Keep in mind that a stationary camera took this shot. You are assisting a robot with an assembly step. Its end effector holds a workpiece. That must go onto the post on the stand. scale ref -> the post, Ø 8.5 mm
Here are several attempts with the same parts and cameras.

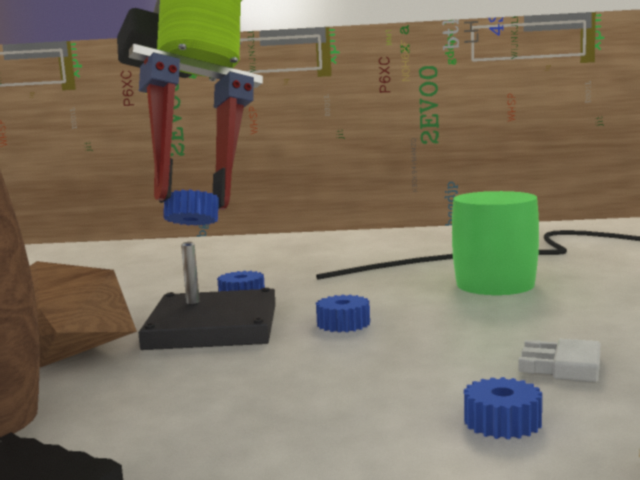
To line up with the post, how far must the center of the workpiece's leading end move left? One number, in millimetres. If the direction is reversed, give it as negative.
3.1
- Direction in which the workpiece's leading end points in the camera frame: [-0.01, 0.98, -0.22]
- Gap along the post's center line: 15.9 mm

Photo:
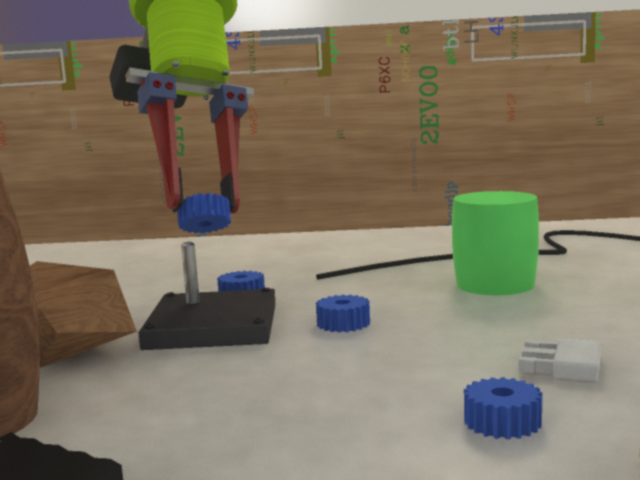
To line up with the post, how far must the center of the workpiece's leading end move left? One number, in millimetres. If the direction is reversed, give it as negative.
11.5
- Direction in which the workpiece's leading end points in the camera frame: [0.14, 0.93, -0.33]
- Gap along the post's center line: 10.2 mm

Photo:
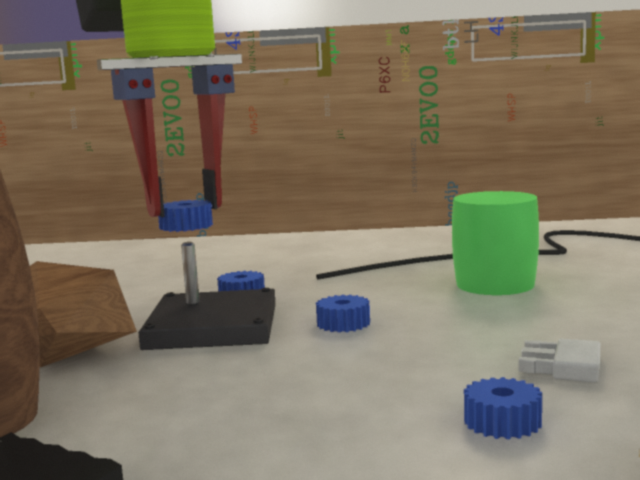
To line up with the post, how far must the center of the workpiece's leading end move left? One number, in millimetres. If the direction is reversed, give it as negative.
0.0
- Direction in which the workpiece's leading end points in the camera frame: [0.05, 0.98, 0.21]
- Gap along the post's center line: 10.2 mm

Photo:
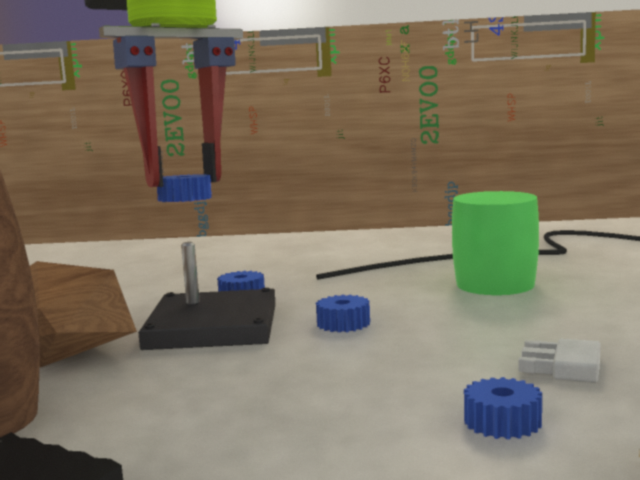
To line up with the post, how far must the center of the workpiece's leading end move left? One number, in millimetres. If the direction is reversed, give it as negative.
0.6
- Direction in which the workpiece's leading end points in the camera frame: [0.04, 0.99, 0.15]
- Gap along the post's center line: 27.0 mm

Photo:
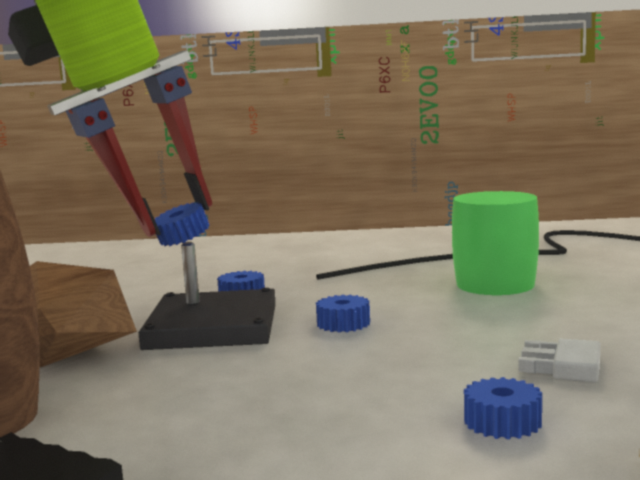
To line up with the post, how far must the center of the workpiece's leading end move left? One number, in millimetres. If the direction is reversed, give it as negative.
-1.3
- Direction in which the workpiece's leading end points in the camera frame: [0.31, 0.88, 0.36]
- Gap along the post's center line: 5.2 mm

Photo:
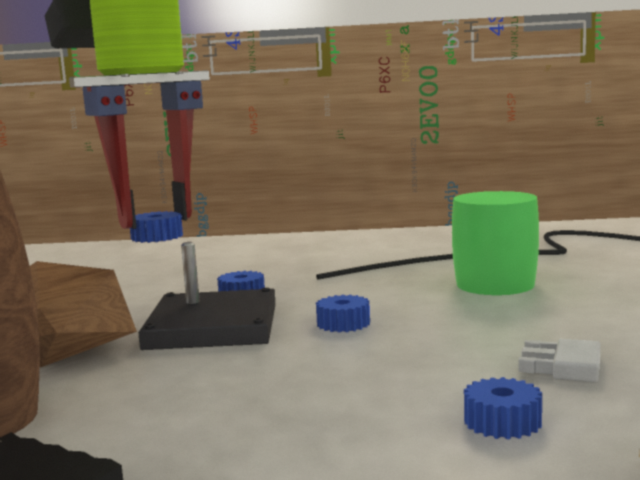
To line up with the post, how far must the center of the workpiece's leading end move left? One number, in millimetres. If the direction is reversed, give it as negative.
-18.5
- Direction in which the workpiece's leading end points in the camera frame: [0.05, 0.98, 0.21]
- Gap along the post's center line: 1.5 mm
